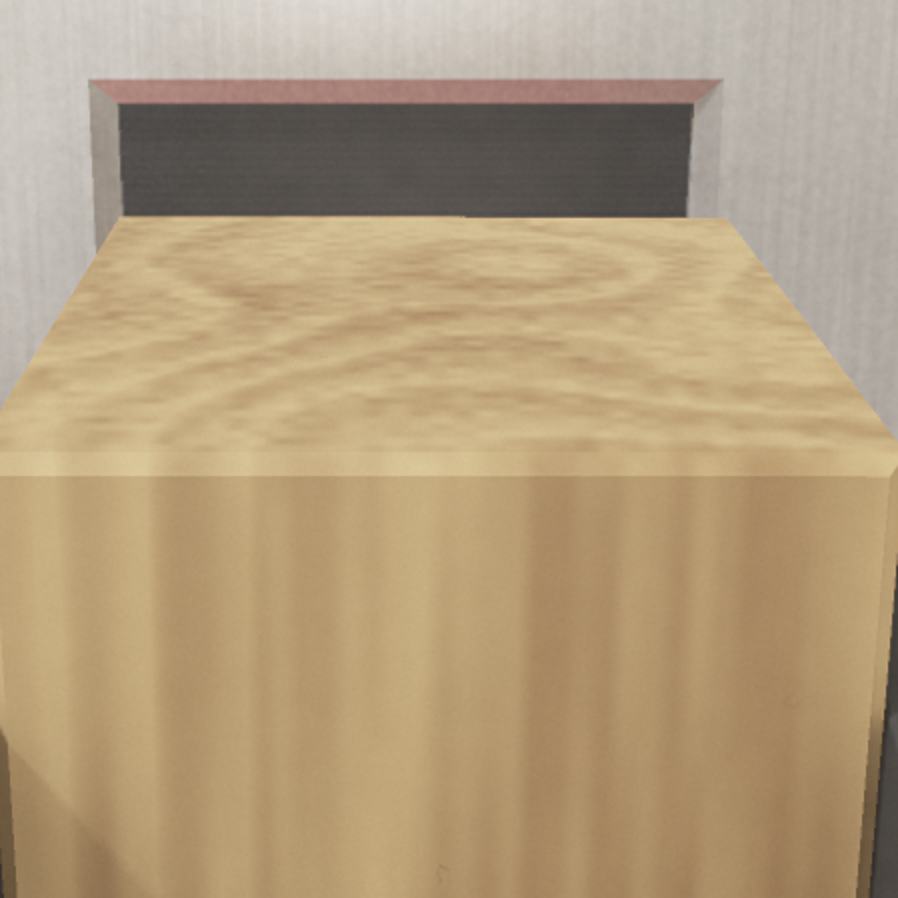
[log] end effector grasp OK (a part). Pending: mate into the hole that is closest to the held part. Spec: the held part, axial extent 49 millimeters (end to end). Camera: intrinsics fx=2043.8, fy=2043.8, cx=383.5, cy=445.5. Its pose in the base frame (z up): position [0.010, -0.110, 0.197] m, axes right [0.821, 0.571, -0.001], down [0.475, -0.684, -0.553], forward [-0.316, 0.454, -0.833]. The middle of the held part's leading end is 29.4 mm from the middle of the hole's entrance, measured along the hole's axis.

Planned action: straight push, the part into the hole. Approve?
Yes. It's lined up and straight, so push it straight in.

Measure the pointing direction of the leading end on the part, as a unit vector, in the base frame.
[-0.45, 0.65, -0.62]

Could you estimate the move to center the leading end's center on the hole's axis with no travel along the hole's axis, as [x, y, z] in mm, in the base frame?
[-0.4, -0.8, -0.6]
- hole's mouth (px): [404, 384]
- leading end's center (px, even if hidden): [421, 499]
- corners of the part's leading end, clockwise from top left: [133, 226], [711, 227], [685, 750], [153, 749]
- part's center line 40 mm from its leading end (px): [432, 782]
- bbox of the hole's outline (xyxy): [115, 105, 696, 640]
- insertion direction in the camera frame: [0.00, -0.31, 0.95]
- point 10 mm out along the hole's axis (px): [406, 422]
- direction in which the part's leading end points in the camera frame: [0.00, -0.31, 0.95]
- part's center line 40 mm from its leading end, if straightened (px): [434, 782]
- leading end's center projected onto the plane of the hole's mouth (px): [414, 375]
